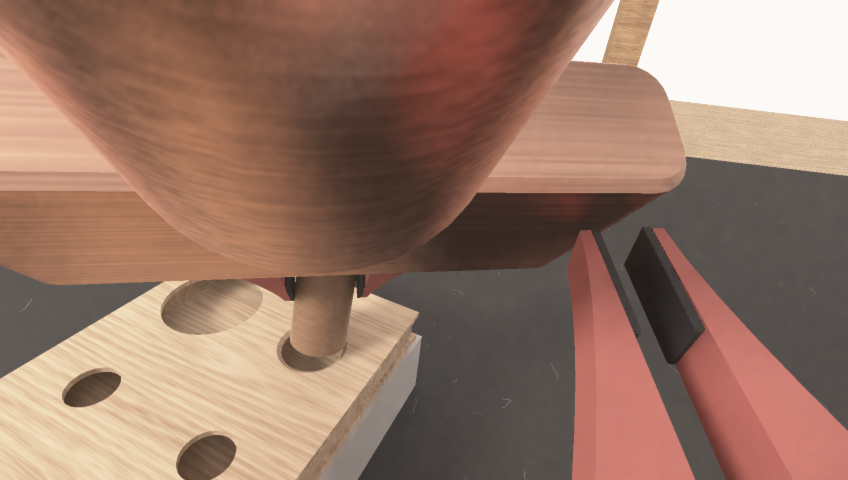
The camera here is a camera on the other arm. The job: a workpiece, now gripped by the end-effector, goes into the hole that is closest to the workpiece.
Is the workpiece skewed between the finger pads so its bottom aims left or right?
left
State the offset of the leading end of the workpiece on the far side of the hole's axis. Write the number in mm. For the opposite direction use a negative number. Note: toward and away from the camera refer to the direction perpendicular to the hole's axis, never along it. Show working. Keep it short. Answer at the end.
Bottom at [318, 341], hole at [312, 346]
Gap along the axis ≈ 2.4 mm
Pushed straight in, it lands at [318, 345]
Its miss has a component of 0.3 px to the far side
Scale that way ≈ 1.51 px/mm
Offset = 0.3 / 1.51 = 0.2 mm
Final answer: 0.2
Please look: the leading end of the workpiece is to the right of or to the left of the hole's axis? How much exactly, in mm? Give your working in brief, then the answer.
Bottom at [318, 341], hole at [312, 346]
Gap along the axis ≈ 2.4 mm
Pushed straight in, it lands at [318, 345]
Its miss has a component of 5.8 px right
Scale that way ≈ 2.13 px/mm
Offset = 5.8 / 2.13 = 2.7 mm
Final answer: right, 2.7 mm
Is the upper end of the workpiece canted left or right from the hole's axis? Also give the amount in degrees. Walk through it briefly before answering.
Bottom at [318, 341]
30 mm back along its center line: [325, 288]
If it were straight, that would be at [316, 293]
The difference has a component of 9.4 px right
At about 2.28 px/mm, that's 9.4 / 2.28 = 4.1 mm
Its upper end leans asin(4.1 / 30) = 8° that way, so its bottom points left
Final answer: right, 8°
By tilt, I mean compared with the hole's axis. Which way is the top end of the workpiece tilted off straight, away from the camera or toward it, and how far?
Away from the camera, 8 degrees
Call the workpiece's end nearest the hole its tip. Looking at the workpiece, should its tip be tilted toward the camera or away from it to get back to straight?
away
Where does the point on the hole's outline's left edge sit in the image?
[281, 349]
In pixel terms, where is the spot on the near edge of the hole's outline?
[313, 369]
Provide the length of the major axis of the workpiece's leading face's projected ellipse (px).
49 px
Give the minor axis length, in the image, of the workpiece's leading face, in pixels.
30 px
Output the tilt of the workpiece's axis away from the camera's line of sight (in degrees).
53°
